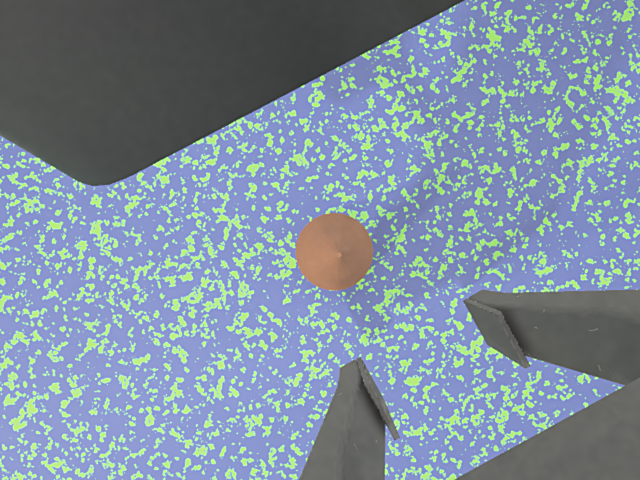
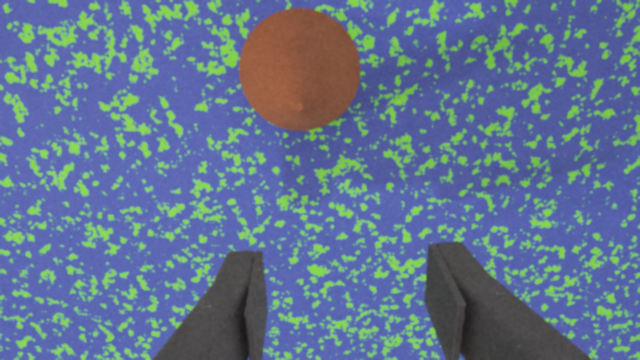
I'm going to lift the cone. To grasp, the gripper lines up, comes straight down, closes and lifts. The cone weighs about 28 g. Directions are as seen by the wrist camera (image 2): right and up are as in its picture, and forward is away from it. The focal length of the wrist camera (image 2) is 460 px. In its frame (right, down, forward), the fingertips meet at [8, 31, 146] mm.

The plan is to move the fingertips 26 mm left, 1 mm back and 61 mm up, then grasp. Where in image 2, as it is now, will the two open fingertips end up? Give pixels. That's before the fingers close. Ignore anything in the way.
[183, 87] and [345, 81]

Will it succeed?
Yes.

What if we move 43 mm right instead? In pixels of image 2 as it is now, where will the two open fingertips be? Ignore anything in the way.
[402, 280] and [562, 273]
